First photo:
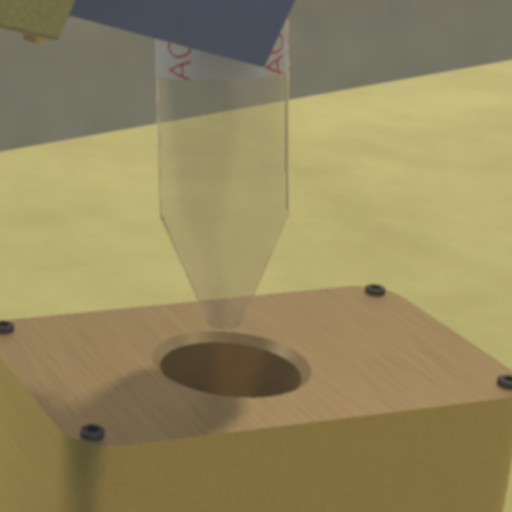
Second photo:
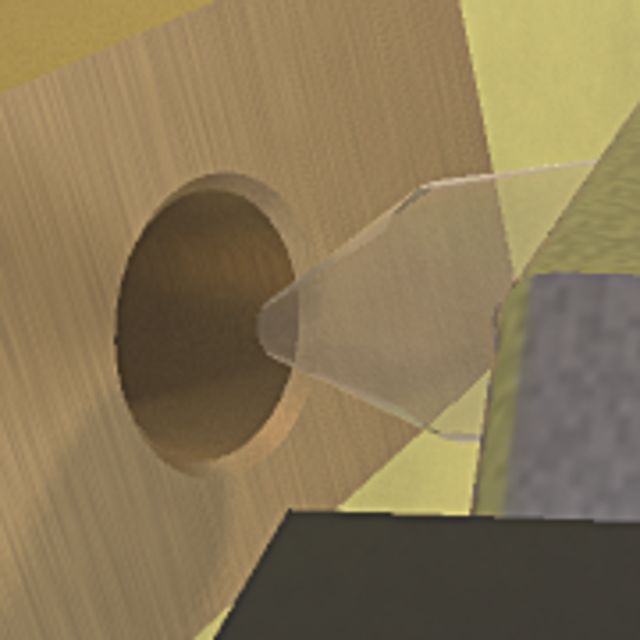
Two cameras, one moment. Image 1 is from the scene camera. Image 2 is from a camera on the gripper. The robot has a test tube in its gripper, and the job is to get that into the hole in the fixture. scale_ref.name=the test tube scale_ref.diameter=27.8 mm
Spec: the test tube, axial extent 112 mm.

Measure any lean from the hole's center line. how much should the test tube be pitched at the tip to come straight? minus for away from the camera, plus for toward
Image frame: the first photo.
-7°
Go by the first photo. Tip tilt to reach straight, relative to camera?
7° away from the camera.
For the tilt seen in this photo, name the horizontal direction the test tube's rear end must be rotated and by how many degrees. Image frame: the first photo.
Right, 6°
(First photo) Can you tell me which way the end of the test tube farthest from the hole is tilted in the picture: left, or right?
Left
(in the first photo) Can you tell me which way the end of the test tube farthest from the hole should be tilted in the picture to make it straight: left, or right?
Right
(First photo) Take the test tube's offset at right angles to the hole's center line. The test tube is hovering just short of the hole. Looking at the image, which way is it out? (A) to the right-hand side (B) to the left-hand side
B
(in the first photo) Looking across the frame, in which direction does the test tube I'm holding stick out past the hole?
To the left.
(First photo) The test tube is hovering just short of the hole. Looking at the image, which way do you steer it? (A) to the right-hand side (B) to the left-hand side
A
